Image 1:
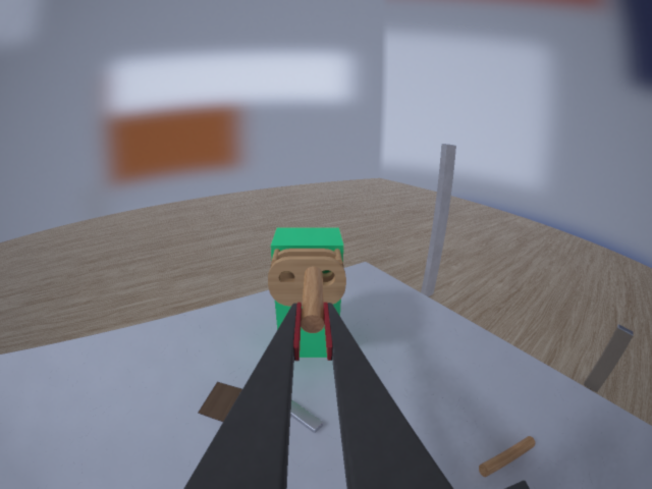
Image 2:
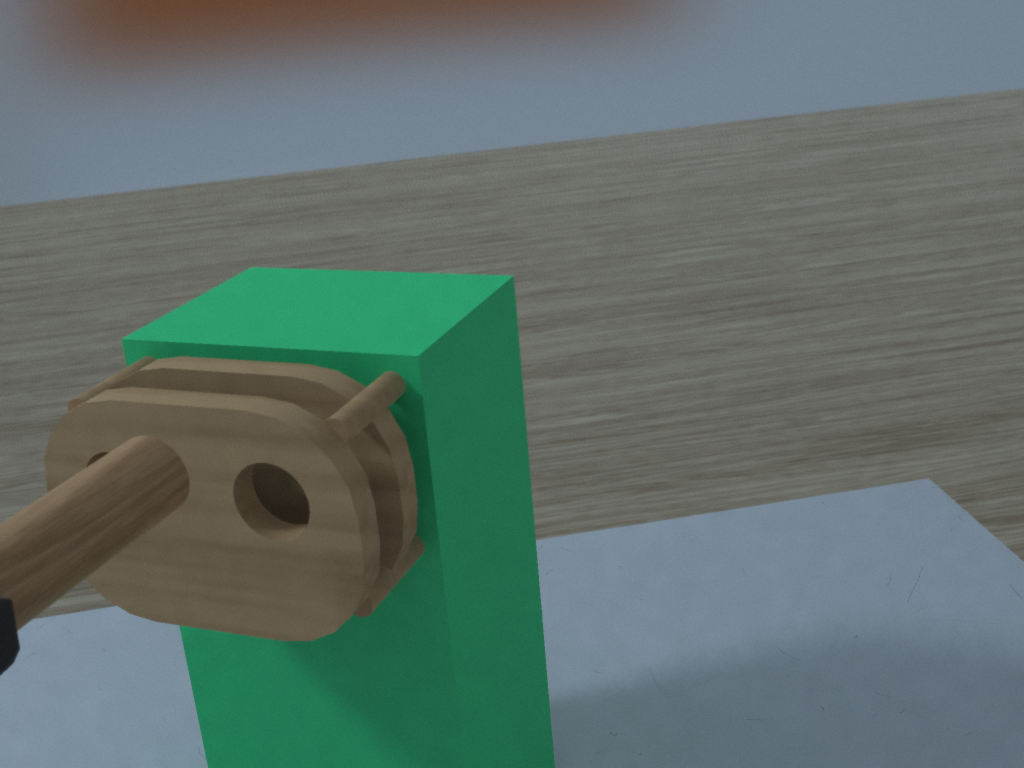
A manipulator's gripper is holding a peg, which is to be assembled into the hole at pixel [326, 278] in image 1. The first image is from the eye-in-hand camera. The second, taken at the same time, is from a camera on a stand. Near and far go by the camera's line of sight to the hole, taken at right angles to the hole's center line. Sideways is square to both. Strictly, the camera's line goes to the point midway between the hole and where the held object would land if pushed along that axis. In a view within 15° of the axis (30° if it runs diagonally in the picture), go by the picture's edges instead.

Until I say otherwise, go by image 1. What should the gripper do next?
Shift the peg 9 mm right and 12 mm away from the camera. Then guide it straight in.
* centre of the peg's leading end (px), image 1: (313,274)
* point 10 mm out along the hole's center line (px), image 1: (327,284)
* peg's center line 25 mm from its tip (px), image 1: (313,293)
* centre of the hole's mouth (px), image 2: (271,502)
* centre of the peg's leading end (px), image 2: (154,473)
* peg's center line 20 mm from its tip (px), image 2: (67,534)
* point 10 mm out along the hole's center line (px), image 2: (238,530)
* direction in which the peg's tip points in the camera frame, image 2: [0.37, -0.37, 0.85]
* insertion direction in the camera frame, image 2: [0.35, -0.37, 0.86]
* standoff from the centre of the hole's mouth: 15 mm
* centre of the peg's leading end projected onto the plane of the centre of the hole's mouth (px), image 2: (207,435)
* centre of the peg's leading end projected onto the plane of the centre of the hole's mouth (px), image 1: (313,265)
